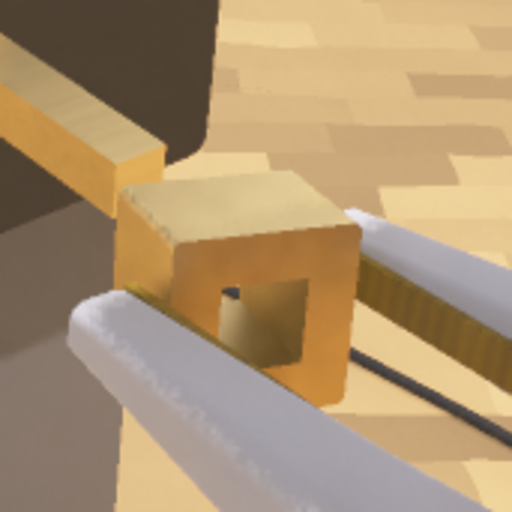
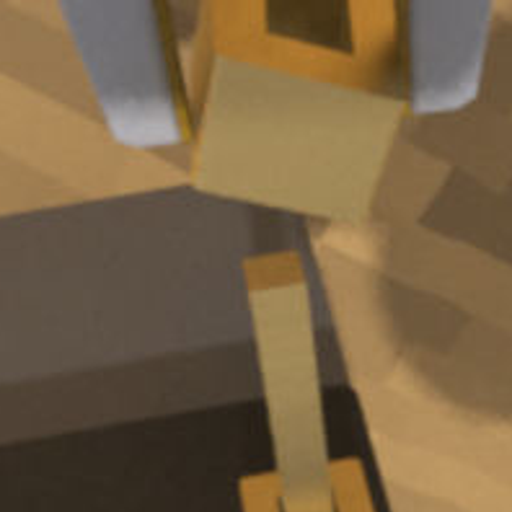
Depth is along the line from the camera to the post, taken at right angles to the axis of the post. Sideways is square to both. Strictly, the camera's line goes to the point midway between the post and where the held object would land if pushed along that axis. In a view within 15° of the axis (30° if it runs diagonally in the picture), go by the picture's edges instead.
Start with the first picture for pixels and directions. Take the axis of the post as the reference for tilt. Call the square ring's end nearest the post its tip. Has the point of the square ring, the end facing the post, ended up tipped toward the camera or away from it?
Away from it

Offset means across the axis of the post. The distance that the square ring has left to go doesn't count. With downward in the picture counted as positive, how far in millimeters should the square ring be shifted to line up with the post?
-3.1 mm

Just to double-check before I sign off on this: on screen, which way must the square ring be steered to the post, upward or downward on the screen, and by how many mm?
Upward, 3.1 mm

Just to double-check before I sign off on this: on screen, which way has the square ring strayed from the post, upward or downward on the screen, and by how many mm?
Downward, 3.1 mm

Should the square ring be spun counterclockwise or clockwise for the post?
Counterclockwise

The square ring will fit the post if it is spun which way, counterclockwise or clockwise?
counterclockwise

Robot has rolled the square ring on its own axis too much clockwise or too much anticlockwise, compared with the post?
clockwise
